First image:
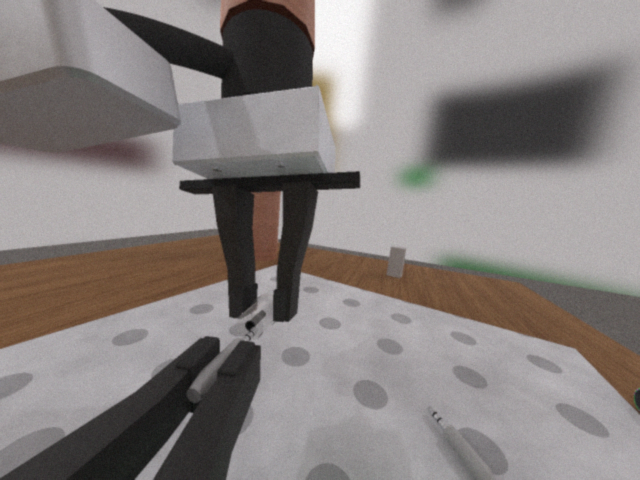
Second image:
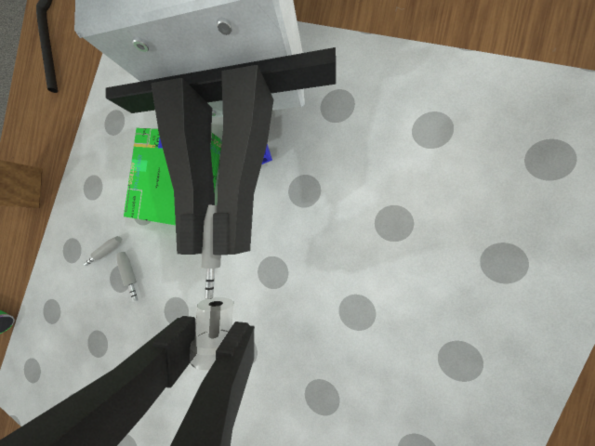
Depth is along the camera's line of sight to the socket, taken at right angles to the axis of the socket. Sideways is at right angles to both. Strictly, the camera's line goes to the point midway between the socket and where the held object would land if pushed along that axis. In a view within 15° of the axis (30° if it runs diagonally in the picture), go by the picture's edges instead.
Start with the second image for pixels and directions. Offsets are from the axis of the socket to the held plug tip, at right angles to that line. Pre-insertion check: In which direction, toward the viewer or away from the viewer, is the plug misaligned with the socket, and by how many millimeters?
Away from the viewer, 2.3 mm
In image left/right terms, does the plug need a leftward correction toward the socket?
No
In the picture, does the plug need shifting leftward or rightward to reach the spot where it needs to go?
It needs shifting rightward.
